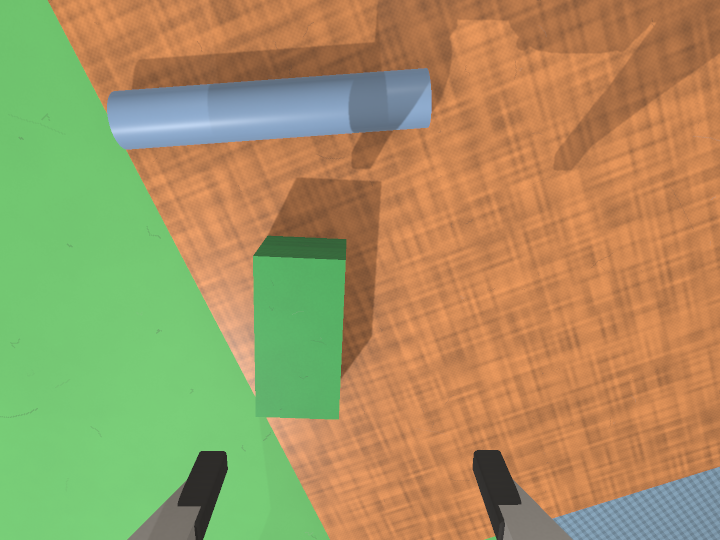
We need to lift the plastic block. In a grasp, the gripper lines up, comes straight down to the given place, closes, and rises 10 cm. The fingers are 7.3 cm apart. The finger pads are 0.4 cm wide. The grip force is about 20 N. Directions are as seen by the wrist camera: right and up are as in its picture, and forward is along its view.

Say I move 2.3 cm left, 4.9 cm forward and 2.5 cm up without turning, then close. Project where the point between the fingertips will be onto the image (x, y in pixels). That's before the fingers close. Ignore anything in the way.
(295, 350)

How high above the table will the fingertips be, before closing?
4.6 cm

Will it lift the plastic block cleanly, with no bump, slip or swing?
No

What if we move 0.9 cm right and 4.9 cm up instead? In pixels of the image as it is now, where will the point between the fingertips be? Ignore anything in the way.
(381, 296)

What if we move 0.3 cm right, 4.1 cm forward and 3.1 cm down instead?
(361, 498)

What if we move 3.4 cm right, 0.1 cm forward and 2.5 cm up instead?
(462, 377)

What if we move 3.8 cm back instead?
(347, 528)

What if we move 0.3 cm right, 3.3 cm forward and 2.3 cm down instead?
(360, 487)

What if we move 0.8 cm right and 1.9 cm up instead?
(377, 394)
